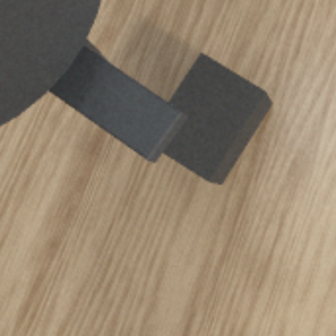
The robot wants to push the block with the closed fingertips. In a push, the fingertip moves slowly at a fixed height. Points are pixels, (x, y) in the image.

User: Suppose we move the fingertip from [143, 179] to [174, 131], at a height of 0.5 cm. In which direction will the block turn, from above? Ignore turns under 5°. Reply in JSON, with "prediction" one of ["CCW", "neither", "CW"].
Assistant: {"prediction": "CW"}
